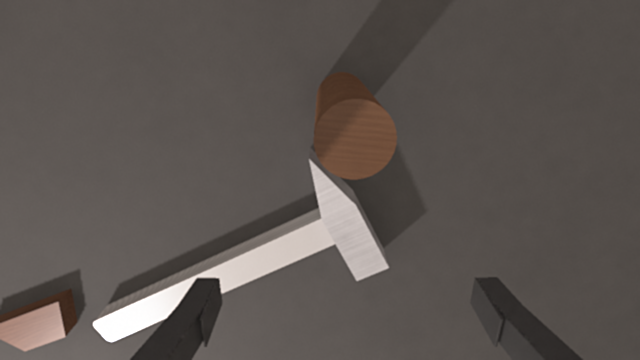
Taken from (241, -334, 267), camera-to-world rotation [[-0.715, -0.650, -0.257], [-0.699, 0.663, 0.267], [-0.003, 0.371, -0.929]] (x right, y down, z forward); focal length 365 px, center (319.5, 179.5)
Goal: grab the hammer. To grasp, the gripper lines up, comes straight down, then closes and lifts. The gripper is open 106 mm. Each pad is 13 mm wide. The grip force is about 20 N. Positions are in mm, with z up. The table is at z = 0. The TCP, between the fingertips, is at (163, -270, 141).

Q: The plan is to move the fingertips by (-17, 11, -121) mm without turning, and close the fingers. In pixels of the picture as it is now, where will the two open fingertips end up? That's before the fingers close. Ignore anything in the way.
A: (270, 206) and (411, 206)

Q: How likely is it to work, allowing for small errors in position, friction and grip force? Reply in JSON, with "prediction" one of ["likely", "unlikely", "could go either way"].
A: {"prediction": "likely"}

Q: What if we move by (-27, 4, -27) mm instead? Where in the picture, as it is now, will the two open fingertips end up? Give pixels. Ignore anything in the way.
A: (270, 291) and (476, 290)

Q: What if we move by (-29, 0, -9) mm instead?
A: (274, 313) and (502, 312)

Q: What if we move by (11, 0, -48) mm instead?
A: (228, 220) and (425, 220)

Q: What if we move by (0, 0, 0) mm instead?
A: (221, 290) and (472, 289)
